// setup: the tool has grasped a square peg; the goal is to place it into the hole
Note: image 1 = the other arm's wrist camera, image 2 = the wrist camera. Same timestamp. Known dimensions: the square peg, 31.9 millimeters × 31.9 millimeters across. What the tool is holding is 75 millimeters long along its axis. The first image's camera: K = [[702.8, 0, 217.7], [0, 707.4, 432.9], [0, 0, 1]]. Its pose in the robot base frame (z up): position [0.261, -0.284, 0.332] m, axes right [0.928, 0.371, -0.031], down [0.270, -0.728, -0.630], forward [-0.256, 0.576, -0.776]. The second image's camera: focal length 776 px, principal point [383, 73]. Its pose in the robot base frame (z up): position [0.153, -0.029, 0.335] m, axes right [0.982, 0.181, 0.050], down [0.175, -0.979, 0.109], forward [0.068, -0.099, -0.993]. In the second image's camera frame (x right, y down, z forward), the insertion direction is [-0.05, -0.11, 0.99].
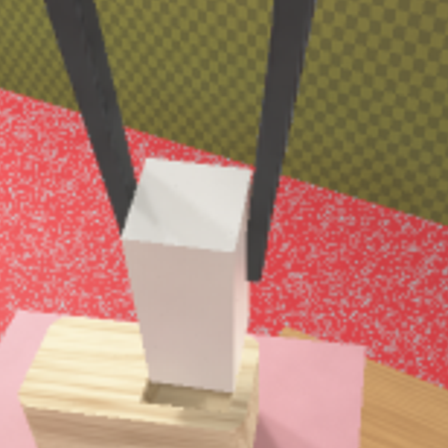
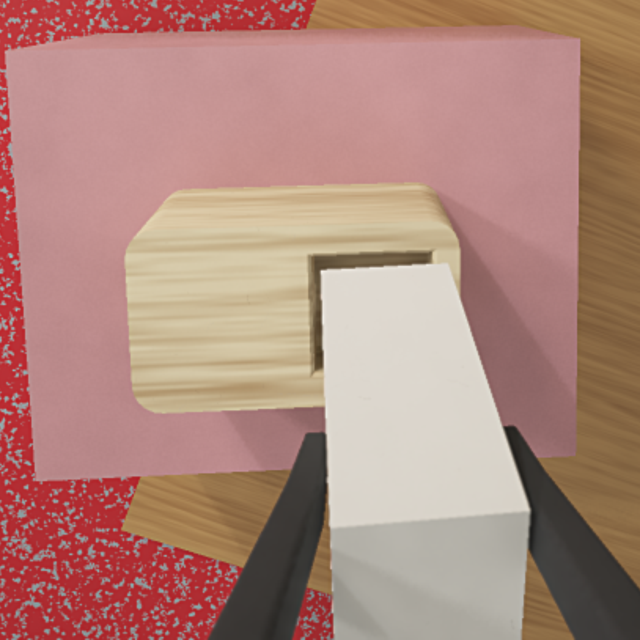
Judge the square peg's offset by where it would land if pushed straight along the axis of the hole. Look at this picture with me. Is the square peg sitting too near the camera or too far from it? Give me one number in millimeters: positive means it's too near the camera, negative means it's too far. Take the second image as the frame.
+2.2 mm
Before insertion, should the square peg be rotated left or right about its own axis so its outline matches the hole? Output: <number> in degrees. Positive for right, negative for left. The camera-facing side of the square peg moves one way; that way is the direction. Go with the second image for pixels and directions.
0
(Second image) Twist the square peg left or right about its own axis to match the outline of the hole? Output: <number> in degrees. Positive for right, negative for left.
0
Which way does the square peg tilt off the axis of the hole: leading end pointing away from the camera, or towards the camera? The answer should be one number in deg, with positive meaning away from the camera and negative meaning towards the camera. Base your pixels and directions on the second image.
-11
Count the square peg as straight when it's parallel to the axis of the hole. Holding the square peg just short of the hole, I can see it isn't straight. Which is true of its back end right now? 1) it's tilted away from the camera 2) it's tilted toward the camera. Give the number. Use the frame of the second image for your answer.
1
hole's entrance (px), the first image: [193, 374]
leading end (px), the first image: [199, 351]
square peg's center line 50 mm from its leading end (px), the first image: [192, 261]
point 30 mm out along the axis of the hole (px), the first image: [188, 316]
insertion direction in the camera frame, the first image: [0.03, 0.63, 0.78]
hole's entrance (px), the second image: [373, 313]
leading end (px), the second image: [385, 321]
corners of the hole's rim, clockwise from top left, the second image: [311, 257], [433, 253], [434, 368], [314, 373]
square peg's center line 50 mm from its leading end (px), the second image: [410, 476]
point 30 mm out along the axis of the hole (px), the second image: [378, 367]
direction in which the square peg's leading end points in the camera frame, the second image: [-0.10, -0.30, 0.95]
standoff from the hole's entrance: 10.6 mm
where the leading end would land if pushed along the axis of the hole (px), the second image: [383, 304]
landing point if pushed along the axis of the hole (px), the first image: [201, 371]
